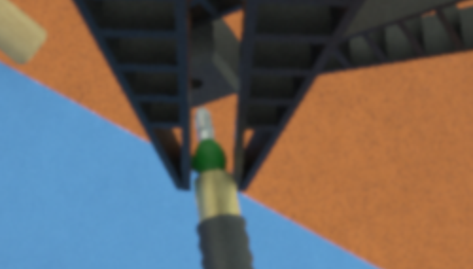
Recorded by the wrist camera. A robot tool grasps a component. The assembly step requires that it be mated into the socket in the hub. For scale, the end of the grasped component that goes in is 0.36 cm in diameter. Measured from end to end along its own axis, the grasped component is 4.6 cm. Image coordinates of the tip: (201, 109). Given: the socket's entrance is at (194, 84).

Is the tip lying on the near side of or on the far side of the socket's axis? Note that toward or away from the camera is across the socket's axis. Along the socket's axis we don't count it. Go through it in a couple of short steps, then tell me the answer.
Tip at (201, 109), socket at (194, 84)
Gap along the axis ≈ 12.0 mm
Pushed straight in, it lands at (199, 66)
Its miss has a component of 17.1 px to the near side
Scale that way ≈ 2.67 px/mm
Offset = 17.1 / 2.67 = 6.4 mm
So: Near side

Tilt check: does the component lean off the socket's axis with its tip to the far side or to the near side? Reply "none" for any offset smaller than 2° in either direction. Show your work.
If it were straight, the component would be seen about 54° from end-on
It's seen about 55° from end-on
Its rear end leans 55 - 54 = 1° to the far side, so its tip points to the near side
So: none

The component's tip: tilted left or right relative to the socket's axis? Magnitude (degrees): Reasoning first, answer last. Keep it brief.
Tip at (201, 109)
30 mm back along its center line: (221, 230)
If it were straight, that would be at (207, 231)
The difference has a component of 14.8 px right
At about 4.96 px/mm, that's 14.8 / 4.96 = 3.0 mm
Its rear end leans asin(3.0 / 30) = 6° that way, so its tip points left
So: Left, 6°

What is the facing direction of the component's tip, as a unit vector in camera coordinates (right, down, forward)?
[-0.15, -0.85, 0.50]
